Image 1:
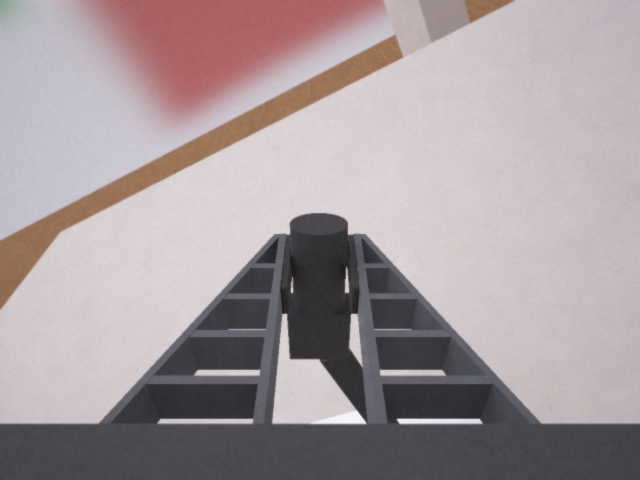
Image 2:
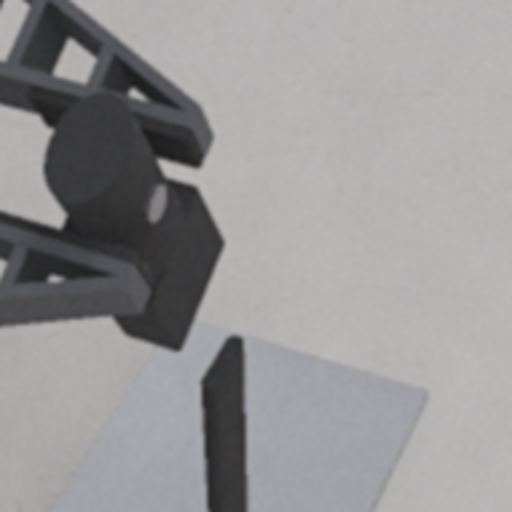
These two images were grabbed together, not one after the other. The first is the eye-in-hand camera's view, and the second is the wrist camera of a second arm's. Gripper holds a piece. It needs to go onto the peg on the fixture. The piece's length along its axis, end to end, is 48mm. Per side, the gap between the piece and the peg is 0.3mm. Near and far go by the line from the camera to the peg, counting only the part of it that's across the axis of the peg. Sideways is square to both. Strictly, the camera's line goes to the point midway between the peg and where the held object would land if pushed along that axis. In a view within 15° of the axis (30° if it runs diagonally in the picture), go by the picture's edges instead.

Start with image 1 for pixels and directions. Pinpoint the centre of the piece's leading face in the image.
(319, 348)
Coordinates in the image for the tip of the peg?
(334, 355)
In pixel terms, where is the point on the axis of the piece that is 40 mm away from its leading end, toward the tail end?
(318, 249)
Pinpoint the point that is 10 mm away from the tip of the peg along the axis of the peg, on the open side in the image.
(322, 337)
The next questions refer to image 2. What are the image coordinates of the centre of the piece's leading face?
(175, 288)
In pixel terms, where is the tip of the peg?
(222, 362)
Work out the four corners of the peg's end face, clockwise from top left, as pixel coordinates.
(229, 333), (247, 338), (215, 391), (197, 385)
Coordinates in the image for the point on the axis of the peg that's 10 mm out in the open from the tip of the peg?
(220, 317)
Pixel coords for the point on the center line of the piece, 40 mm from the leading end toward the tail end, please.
(106, 176)
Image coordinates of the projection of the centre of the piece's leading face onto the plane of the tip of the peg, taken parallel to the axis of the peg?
(179, 350)
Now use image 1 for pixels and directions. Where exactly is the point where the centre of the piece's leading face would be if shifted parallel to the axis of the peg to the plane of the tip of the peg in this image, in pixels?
(336, 371)
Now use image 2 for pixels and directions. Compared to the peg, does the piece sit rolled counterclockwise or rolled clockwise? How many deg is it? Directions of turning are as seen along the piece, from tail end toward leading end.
0°
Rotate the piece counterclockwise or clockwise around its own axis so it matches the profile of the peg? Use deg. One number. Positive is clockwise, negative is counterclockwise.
0
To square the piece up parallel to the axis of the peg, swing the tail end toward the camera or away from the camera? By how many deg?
Away, 23°
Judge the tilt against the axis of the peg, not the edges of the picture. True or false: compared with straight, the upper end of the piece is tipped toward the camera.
True
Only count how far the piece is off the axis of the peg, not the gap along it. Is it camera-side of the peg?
No.
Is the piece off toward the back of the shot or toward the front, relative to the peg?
Toward the back
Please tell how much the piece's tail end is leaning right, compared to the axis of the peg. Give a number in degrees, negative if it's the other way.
-11
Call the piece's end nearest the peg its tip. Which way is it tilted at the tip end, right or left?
right
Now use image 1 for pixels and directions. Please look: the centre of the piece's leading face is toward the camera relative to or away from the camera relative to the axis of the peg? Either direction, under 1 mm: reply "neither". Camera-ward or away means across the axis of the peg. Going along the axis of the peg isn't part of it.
Toward
